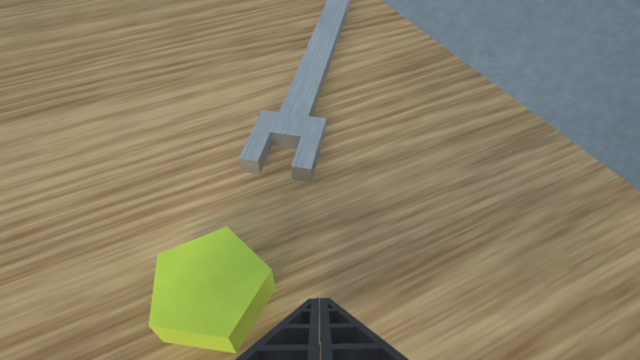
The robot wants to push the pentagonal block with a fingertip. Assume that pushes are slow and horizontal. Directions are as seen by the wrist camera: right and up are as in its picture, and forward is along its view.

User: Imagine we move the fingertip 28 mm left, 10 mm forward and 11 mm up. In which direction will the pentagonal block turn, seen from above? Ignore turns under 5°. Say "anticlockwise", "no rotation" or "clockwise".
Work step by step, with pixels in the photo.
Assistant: The push goes from (319, 312) to (254, 279).
In the photo, it goes mostly left.
The center of mass is at (212, 289).
The push's line passes above the center of mass.
Pushing left, above the center of mass, turns it counterclockwise.
Answer: anticlockwise
